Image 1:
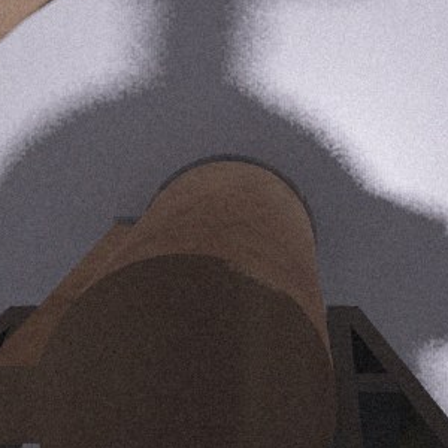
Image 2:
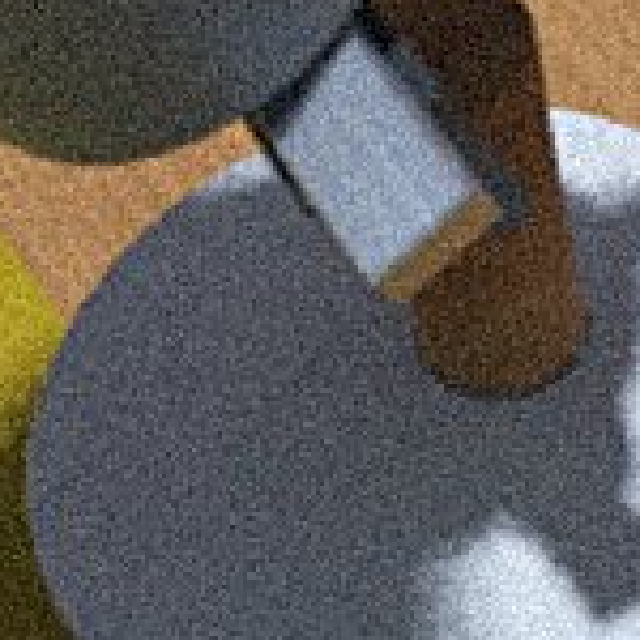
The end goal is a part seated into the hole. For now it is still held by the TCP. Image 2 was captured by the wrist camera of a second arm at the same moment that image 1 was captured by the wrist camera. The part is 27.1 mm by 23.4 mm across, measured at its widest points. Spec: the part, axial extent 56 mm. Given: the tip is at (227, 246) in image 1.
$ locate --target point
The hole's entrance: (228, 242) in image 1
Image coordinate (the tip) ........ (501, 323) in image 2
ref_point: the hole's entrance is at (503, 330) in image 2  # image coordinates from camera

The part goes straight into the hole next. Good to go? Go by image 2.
Yes. It's lined up and straight, so guide it straight in.
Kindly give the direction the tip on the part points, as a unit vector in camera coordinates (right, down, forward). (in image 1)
[0.00, -0.03, 1.00]
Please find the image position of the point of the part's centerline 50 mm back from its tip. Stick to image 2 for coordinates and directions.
(445, 79)
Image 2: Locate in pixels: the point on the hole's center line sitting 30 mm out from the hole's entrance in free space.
(472, 194)
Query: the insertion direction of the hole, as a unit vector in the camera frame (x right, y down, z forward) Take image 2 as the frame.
[0.01, 0.53, 0.84]
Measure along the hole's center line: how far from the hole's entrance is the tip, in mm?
1.8 mm
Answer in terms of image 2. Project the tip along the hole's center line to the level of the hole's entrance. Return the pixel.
(503, 330)
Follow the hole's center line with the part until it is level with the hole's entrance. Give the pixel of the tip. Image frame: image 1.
(228, 243)
